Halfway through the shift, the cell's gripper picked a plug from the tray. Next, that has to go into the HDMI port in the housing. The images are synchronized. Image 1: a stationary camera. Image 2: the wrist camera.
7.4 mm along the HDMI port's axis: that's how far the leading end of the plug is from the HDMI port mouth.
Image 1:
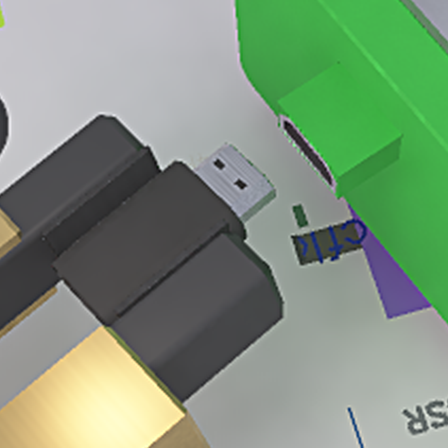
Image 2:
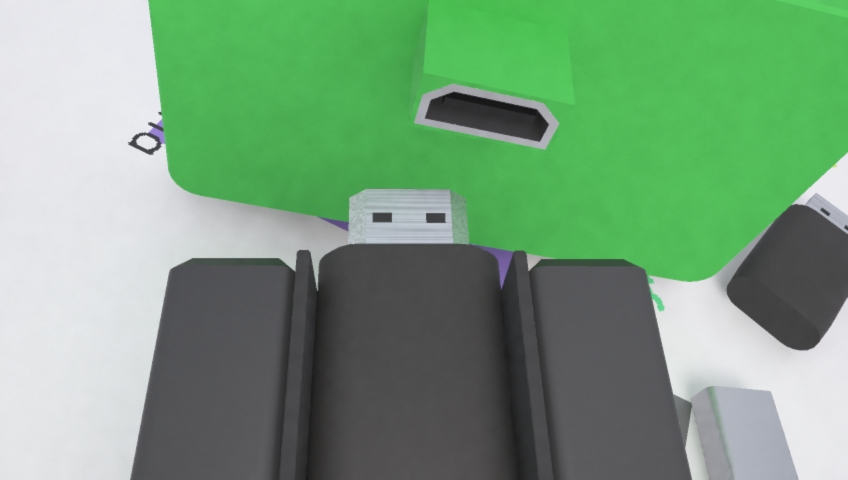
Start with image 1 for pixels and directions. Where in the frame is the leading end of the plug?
(250, 166)
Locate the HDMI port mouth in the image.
(307, 150)
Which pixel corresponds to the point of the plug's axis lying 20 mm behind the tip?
(166, 236)
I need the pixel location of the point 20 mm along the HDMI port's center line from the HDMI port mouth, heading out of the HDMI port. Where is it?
(213, 212)
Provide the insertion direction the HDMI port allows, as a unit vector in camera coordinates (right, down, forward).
[0.81, -0.56, 0.18]
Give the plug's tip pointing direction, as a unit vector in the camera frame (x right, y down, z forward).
[0.75, -0.65, 0.15]
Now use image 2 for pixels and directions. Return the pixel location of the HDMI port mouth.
(489, 115)
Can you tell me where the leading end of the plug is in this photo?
(407, 198)
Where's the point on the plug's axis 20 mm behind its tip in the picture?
(410, 353)
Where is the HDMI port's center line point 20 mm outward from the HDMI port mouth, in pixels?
(489, 254)
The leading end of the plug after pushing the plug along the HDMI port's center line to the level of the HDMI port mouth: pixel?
(411, 153)
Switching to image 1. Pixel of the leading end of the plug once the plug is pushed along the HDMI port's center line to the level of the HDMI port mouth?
(283, 144)
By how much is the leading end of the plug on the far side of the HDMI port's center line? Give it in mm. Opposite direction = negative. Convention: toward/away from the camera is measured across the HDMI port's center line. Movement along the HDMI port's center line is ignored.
+11.3
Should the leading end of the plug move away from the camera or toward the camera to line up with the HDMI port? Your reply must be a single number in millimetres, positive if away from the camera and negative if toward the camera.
-11.3
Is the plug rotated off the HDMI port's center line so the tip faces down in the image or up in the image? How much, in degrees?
6 degrees up
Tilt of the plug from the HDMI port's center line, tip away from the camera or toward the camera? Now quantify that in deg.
1 degree toward
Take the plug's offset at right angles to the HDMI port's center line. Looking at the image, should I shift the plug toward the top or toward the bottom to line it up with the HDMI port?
Shift it toward the bottom of the image.
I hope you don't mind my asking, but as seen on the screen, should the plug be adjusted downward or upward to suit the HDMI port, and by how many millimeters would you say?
Downward, 3.2 mm
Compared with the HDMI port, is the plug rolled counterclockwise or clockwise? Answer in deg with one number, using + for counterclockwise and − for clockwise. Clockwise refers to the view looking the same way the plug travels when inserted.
+10
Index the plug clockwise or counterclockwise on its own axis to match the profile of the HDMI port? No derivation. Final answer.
clockwise
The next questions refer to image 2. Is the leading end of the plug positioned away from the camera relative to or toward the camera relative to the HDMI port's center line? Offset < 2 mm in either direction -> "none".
away
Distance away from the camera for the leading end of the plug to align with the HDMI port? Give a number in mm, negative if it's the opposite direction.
-7.1
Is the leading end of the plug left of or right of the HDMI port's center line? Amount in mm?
9.3 mm left
